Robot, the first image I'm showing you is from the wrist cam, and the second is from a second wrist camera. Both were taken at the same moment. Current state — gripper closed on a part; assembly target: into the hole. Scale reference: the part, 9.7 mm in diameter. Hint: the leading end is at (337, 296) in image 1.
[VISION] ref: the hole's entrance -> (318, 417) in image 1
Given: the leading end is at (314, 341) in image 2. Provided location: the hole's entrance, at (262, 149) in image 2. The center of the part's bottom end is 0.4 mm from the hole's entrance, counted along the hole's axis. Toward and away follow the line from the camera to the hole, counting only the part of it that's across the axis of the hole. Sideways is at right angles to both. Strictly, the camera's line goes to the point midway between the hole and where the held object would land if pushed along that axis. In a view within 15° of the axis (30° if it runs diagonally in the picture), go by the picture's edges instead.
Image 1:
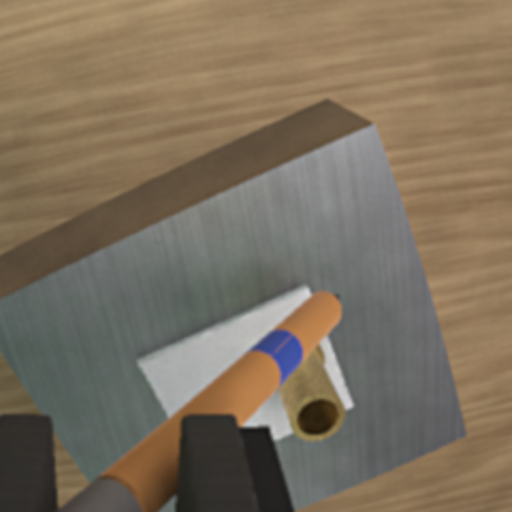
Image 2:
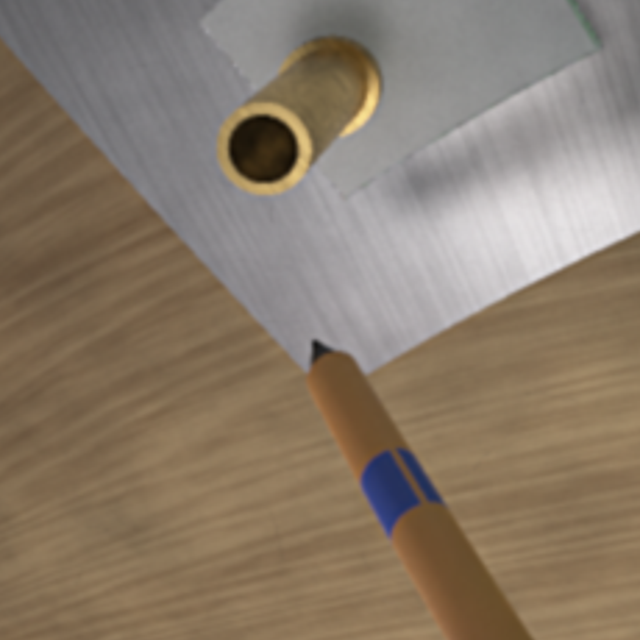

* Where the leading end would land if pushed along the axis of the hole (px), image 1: (336, 295)
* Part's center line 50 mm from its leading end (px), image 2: (405, 500)
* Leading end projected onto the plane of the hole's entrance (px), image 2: (314, 340)
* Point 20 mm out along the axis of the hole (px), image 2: (213, 201)

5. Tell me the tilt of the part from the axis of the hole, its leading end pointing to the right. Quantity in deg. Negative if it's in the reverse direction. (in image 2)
-25.3

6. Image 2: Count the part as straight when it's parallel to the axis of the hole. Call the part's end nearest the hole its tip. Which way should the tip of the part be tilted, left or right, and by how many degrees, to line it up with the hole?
Right, 25.3 degrees
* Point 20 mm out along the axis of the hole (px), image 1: (335, 458)

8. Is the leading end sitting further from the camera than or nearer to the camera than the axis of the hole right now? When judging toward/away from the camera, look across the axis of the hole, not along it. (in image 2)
Further

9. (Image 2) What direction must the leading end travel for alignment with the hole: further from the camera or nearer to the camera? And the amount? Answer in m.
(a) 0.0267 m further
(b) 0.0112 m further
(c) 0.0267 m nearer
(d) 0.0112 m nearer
c

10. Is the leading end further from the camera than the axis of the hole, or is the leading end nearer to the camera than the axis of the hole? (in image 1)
Nearer

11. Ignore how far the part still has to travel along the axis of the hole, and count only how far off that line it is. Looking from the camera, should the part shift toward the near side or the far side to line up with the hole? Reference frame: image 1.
Far side
